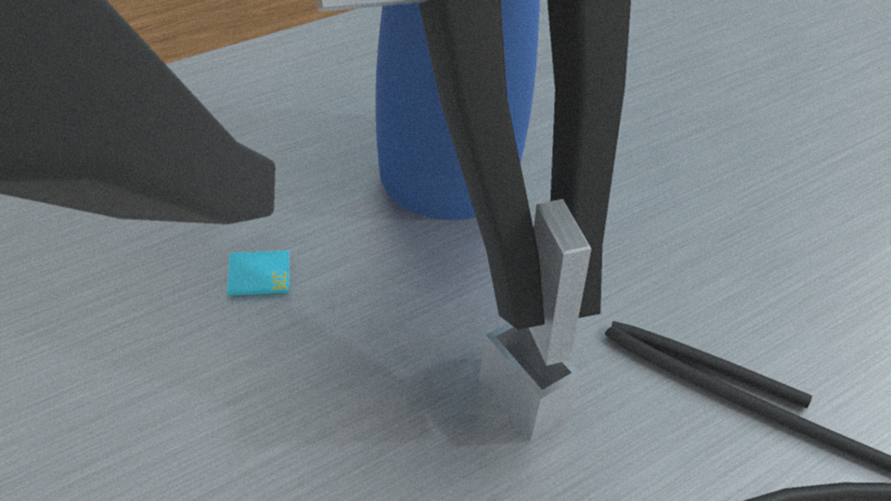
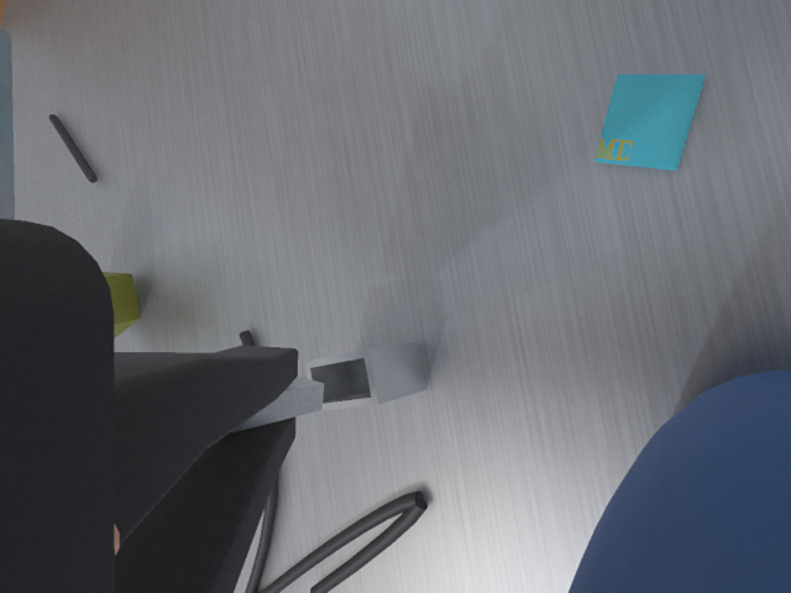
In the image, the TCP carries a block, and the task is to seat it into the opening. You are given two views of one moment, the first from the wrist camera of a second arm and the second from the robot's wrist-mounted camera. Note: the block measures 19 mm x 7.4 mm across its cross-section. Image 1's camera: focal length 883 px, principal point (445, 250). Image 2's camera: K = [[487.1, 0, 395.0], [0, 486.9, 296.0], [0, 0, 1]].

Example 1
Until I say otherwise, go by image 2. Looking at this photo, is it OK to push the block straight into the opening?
Not yet. Tilt the block's back end 3 degrees away from the viewer, pivoting on its tip. Turn it 18 degrees anticlockwise, as seen from its back end. Shift the block 3.7 mm toward the viewer. Then slide it straight in.
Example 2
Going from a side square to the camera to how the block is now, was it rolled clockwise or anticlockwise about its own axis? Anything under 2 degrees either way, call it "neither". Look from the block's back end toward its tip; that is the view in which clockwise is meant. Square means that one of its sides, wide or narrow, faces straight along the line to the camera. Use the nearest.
Clockwise
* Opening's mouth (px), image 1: (533, 354)
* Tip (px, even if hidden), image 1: (546, 338)
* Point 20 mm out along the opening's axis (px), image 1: (542, 313)
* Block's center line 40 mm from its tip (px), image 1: (560, 242)
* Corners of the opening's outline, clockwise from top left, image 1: (495, 336), (524, 321), (572, 372), (542, 390)
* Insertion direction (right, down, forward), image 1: [-0.06, 0.67, 0.74]
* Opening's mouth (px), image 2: (339, 381)
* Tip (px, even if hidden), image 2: (300, 389)
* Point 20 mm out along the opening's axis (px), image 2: (287, 393)
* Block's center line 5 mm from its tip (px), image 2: (286, 391)
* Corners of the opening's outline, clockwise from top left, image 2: (310, 367), (364, 357), (371, 397), (316, 404)
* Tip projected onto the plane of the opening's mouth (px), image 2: (330, 382)
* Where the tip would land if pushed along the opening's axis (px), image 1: (540, 363)
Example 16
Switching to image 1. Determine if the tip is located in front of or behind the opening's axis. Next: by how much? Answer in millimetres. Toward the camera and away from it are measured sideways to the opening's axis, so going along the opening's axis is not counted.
In front, 2.5 mm
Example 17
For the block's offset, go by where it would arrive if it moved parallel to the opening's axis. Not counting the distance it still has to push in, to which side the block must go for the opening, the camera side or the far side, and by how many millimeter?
To the far side, 2.5 mm.
